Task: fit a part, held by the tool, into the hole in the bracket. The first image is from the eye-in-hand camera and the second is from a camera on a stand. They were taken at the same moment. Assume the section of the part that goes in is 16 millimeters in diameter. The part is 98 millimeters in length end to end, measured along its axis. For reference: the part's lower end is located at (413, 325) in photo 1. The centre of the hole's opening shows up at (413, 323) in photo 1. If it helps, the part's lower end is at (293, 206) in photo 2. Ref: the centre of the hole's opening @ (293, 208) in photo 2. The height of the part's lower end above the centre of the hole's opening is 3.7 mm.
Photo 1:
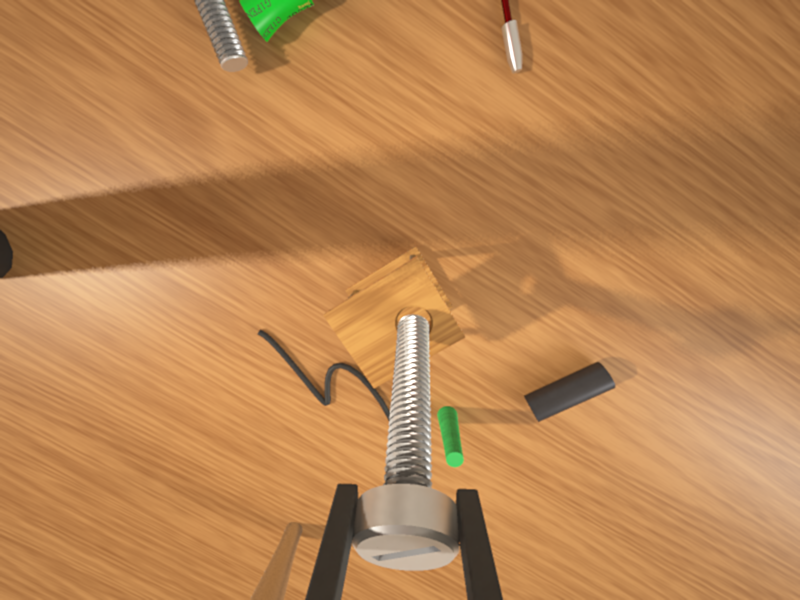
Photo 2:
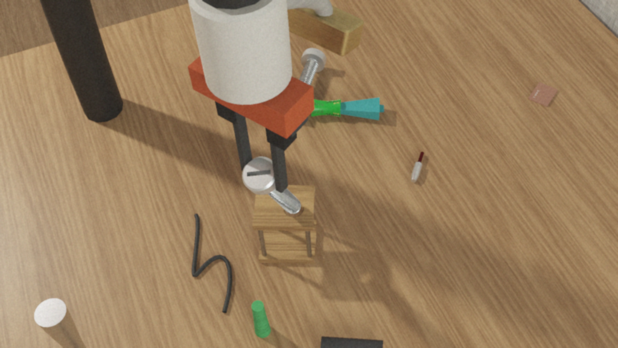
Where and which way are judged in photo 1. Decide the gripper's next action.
Tilt the part's tail end 22° closer to the camera, pivoting on its tip. Then push it straight in.
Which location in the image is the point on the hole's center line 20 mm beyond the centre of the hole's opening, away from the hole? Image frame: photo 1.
(413, 336)
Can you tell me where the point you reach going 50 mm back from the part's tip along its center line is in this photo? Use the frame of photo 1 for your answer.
(410, 408)
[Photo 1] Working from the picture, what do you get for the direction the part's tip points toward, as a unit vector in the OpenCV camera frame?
[0.06, -0.60, 0.80]
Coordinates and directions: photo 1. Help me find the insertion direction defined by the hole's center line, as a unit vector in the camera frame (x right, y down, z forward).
[0.04, -0.25, 0.97]
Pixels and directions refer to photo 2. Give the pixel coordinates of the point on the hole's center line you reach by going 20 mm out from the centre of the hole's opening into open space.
(292, 196)
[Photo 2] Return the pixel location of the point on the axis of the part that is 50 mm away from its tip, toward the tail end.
(276, 190)
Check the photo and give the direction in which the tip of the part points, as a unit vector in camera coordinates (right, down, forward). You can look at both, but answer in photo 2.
[0.27, 0.31, 0.91]
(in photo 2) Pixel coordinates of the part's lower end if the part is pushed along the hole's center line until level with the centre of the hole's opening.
(293, 208)
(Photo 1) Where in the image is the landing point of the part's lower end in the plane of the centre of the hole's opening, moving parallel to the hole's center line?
(413, 323)
